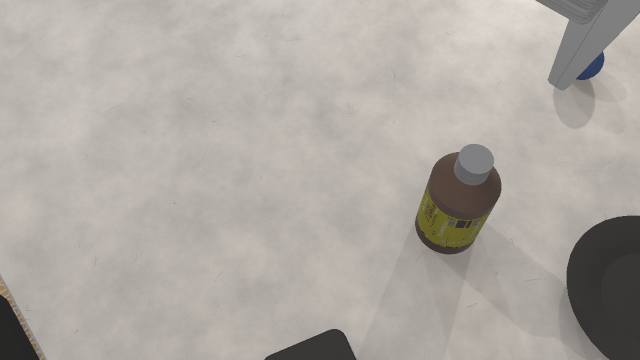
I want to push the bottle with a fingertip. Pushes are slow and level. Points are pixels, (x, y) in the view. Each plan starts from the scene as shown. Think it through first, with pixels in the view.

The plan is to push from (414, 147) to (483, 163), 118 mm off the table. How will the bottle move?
Center of mass: (457, 201)
The push is 118 mm up, and the edge of the base is 30 mm past the center of mass.
Tipping takes table friction over about 0.3, and most tables have more.
Answer: It starts to tip over.

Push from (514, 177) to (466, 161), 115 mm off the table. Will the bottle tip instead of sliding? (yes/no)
Center of mass: (457, 201)
The push is 115 mm up, and the edge of the base is 30 mm past the center of mass.
Tipping takes table friction over about 0.3, and most tables have more.
Answer: yes

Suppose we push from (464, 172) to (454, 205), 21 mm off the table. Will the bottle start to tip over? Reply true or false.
Center of mass: (457, 201)
The push is 21 mm up, and the edge of the base is 30 mm past the center of mass.
Tipping takes table friction over about 1.4, and most tables have less.
Answer: false

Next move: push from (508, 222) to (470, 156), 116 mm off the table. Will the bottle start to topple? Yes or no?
Center of mass: (457, 201)
The push is 116 mm up, and the edge of the base is 30 mm past the center of mass.
Tipping takes table friction over about 0.3, and most tables have more.
Answer: Yes
